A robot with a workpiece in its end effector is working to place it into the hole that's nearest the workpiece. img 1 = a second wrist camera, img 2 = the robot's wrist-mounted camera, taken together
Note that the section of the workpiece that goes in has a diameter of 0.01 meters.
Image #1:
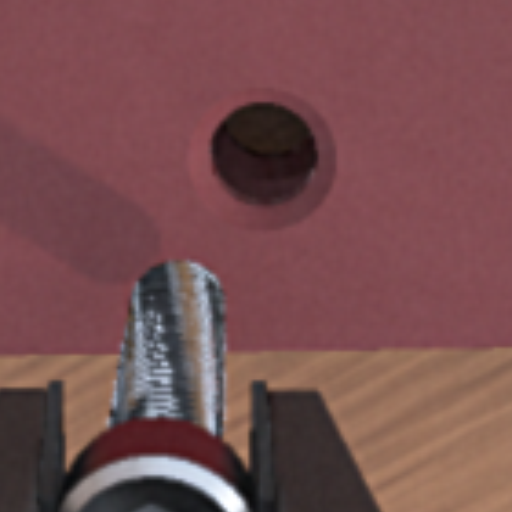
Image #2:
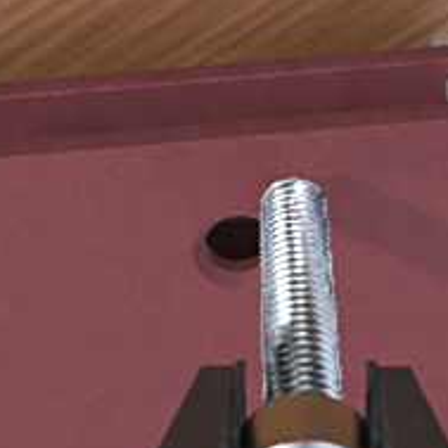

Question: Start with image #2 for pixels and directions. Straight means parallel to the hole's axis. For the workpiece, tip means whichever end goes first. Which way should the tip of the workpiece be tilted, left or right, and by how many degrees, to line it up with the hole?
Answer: Left, 3 degrees

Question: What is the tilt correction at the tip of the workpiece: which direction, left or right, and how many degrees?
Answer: Left, 3°

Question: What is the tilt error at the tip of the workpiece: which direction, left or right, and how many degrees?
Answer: Right, 3°

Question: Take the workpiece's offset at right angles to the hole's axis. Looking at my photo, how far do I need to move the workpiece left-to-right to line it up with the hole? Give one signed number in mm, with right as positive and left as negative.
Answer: -8.9 mm

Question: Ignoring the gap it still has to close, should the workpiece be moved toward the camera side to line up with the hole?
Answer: No
